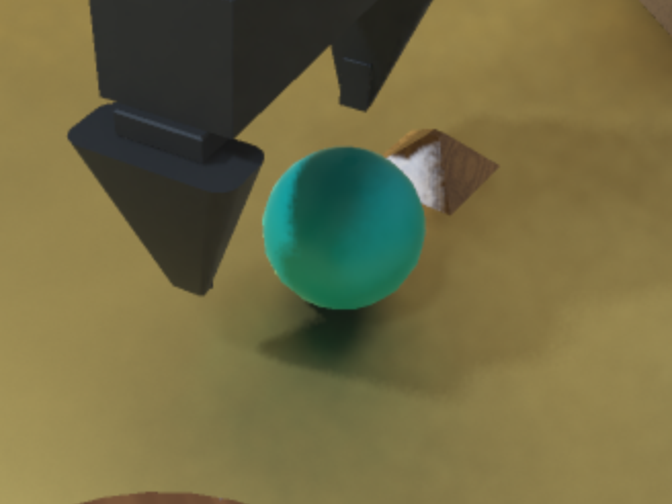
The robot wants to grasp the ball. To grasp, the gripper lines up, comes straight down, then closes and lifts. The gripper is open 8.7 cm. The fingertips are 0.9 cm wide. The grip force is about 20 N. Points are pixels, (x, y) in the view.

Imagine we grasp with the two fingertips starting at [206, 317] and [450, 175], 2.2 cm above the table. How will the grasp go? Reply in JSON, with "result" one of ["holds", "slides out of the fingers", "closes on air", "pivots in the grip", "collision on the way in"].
{"result": "holds"}
